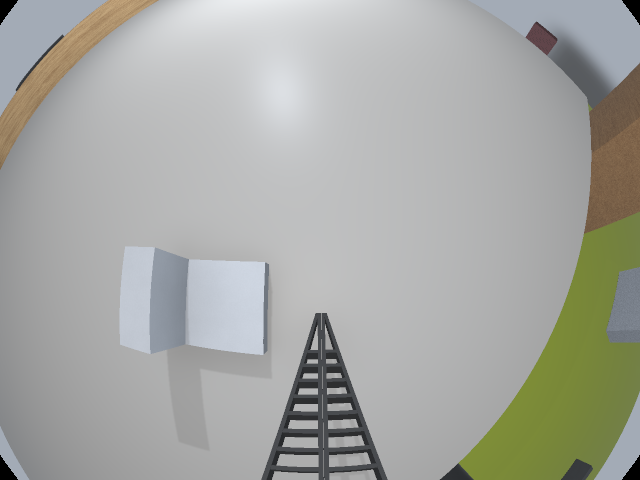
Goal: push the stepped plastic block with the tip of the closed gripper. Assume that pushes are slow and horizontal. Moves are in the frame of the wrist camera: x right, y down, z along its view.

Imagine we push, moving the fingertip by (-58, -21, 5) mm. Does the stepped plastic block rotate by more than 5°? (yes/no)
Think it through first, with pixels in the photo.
The push goes from (321, 316) to (231, 280).
In the photo, it goes mostly left.
The center of mass is at (181, 302). Projected to the push's height, it's at (189, 302).
The push's line passes above the center of mass.
Pushing left, above the center of mass, turns it counterclockwise.
Answer: yes
